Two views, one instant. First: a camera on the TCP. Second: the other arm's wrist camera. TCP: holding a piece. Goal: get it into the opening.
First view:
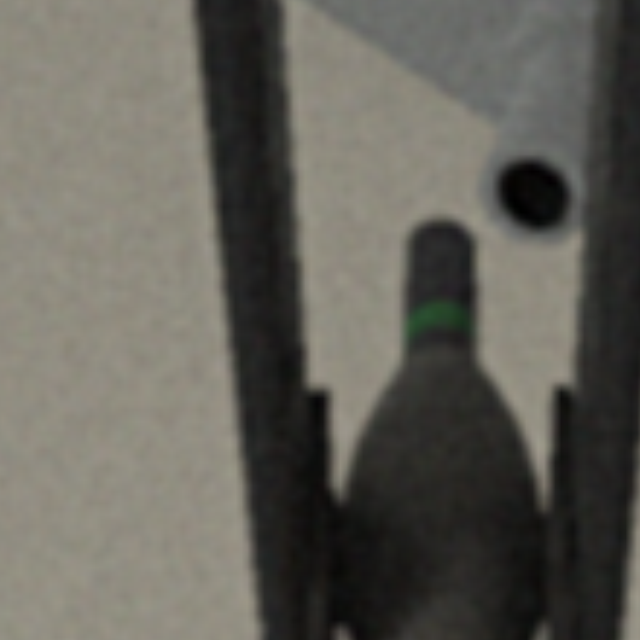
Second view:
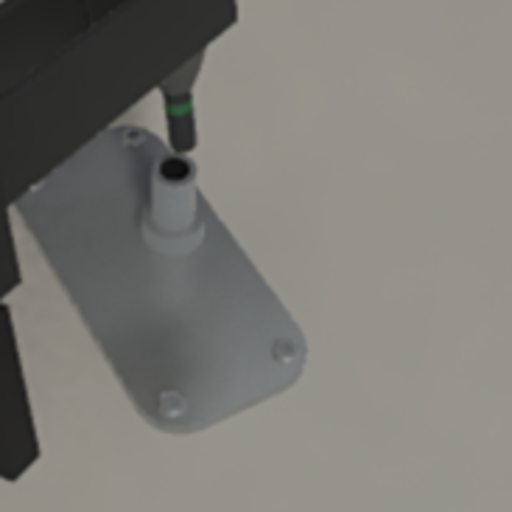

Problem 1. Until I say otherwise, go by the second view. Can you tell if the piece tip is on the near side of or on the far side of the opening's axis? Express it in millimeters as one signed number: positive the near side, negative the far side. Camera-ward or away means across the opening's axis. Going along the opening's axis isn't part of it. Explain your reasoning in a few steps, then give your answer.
The second view: tip at x=183, y=146, opening at x=174, y=169
The first view: tip at x=440, y=243, opening at x=533, y=194
Let g be the gap along the axis, d the offset away from the second view's camera, and s the offset to the right in the second view
s ≈ 1.5 mm
In the second view it looks 4.2 mm out along the axis: 0.64 g + 0.77 d = 4.2
In the first view it looks -4.5 mm across the axis (right is positive): 0.78 d - 0.63 s = -4.5
Solving: g = 12.0 mm, d = -4.6 mm
Final answer: 4.6
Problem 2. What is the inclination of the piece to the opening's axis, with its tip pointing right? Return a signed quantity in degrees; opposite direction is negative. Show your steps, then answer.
Tip at x=183, y=146
10 mm back along its center line: x=177, y=98
If it were straight, that would be at x=185, y=108
The difference has a component of 7.5 px left
At about 5.73 px/mm, that's 7.5 / 5.73 = 1.3 mm
Its tail end leans asin(1.3 / 10) = 7° that way, so its tip points right
Final answer: 7
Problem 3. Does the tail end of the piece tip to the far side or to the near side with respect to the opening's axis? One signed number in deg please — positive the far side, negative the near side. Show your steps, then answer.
Tip at x=183, y=146
10 mm back along its center line: x=177, y=98
If it were straight, that would be at x=185, y=108
The difference has a component of 12.3 px to the far side
At about 4.24 px/mm, that's 12.3 / 4.24 = 2.9 mm
Its tail end leans asin(2.9 / 10) = 17° that way, so its tip points to the near side
Final answer: 17
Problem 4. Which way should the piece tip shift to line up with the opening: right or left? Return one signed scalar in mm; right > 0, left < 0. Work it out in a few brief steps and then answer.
Tip at x=183, y=146, opening at x=174, y=169
Gap along the axis ≈ 12.1 mm
Pushed straight in, it lands at x=182, y=188
Its miss has a component of 8.1 px right
Scale that way ≈ 5.35 px/mm
Offset = 8.1 / 5.35 = 1.5 mm
Final answer: -1.5
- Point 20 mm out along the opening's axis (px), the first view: x=462, y=358
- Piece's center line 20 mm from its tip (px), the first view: x=441, y=468
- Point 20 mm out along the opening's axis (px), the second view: x=176, y=96
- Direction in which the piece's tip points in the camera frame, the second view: [0.15, 0.83, 0.54]
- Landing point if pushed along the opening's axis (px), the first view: x=484, y=147
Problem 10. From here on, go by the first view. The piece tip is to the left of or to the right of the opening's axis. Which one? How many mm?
4.6 mm left
